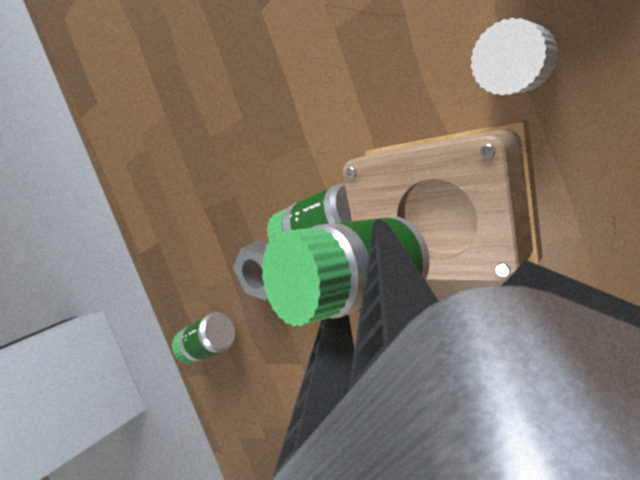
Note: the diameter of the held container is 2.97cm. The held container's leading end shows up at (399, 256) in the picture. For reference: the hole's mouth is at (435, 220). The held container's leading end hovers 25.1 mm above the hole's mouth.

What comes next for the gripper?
Tilt the held container's back end 14 degrees right and 8 degrees down in the image, pivoting on its leading end. Move the held container 3.1 mm right and 7.8 mm up in the image. Then slide it straight in.
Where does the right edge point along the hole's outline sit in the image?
(477, 228)
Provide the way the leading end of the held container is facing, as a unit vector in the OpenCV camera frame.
[0.76, -0.10, 0.65]
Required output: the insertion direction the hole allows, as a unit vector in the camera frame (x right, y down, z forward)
[0.58, -0.29, 0.76]
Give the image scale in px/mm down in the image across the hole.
2.4
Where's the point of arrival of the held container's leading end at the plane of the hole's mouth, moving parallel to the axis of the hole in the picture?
(426, 236)
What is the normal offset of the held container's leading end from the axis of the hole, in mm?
8.4 mm
